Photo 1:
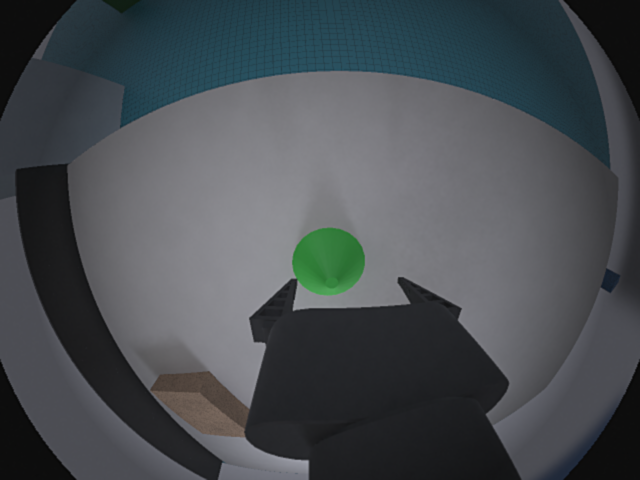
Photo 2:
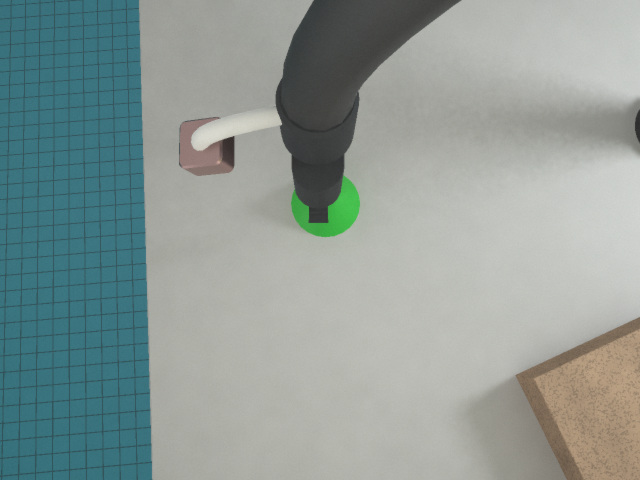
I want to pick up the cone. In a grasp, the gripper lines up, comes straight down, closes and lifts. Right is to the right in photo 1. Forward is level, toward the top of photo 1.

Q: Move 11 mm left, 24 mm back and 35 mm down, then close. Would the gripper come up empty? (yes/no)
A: yes
